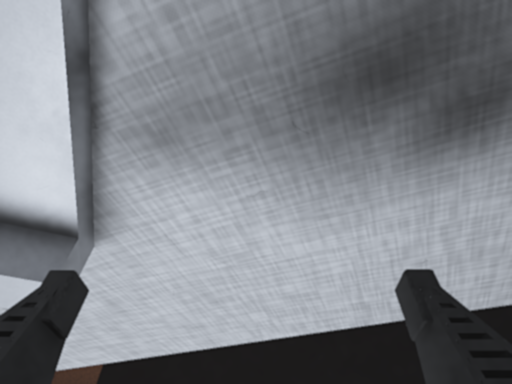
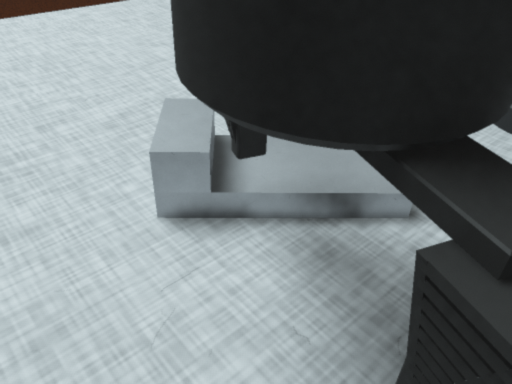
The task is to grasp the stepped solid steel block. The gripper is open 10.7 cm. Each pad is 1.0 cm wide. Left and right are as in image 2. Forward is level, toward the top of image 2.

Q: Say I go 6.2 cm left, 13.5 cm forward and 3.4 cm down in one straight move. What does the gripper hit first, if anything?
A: The stepped solid steel block
